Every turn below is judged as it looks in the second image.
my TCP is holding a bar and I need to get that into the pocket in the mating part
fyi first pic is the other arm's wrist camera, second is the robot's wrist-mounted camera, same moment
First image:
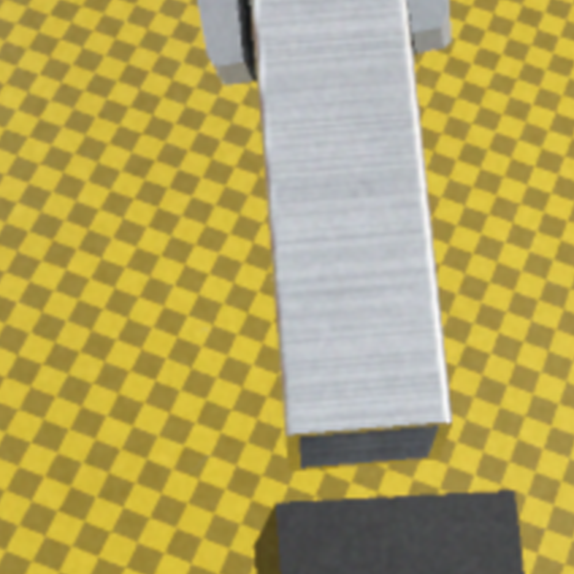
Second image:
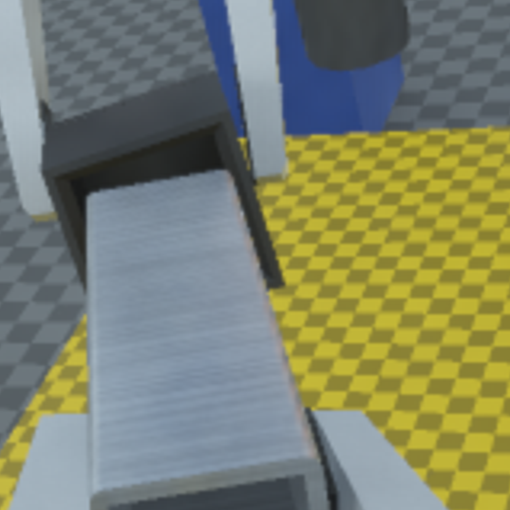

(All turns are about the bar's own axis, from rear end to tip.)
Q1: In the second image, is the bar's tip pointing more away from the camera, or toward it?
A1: away
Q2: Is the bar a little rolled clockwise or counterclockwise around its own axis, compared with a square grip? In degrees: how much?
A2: counterclockwise, 10 degrees
